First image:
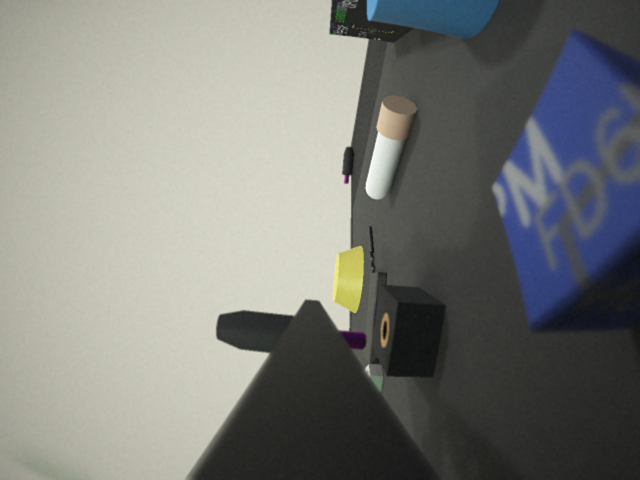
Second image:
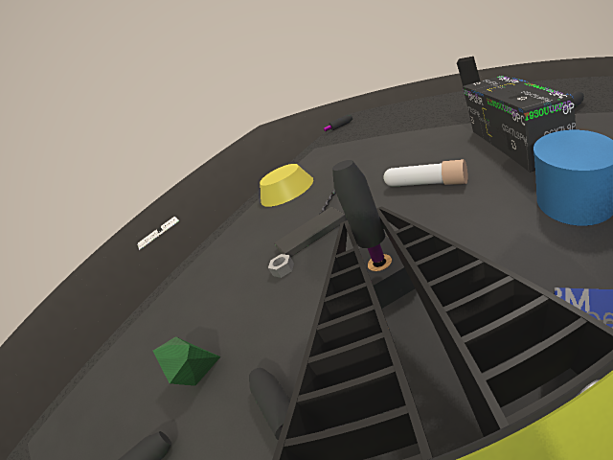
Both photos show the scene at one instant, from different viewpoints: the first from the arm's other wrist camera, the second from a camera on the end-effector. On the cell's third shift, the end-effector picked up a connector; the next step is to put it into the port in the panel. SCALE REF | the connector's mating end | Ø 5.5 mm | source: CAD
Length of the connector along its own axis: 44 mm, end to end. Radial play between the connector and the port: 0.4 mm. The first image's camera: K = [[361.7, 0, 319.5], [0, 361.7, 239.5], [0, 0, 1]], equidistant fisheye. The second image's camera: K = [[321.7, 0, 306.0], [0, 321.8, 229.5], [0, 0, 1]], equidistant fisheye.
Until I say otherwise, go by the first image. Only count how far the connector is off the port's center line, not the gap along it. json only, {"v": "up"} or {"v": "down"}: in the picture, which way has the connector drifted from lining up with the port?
{"v": "down"}
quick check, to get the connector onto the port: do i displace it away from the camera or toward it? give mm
away from the camera, 6 mm
